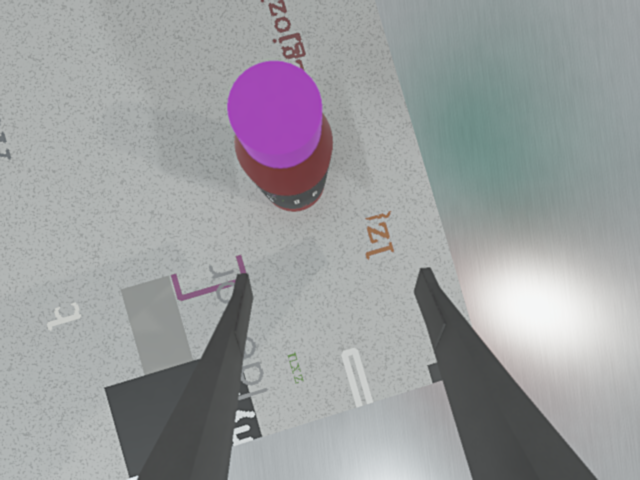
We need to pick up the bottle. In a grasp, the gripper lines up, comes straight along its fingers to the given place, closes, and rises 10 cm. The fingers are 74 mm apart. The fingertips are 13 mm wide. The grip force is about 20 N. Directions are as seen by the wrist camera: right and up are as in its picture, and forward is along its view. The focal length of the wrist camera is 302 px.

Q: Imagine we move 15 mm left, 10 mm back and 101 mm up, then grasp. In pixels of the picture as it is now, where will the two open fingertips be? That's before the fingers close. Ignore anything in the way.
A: [210, 43] and [388, 41]

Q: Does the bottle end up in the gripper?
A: Yes.

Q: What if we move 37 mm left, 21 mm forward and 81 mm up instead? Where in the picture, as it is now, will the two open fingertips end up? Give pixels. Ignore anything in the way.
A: [189, 121] and [332, 119]

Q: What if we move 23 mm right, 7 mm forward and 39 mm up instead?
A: [303, 199] and [459, 195]

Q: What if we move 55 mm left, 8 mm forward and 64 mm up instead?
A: [138, 147] and [296, 144]

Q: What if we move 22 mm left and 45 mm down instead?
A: [201, 386] and [367, 379]

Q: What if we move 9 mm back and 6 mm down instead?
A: [246, 303] and [422, 297]

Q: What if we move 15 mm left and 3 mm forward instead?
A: [219, 284] and [381, 279]

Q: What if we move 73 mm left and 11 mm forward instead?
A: [105, 281] and [259, 276]
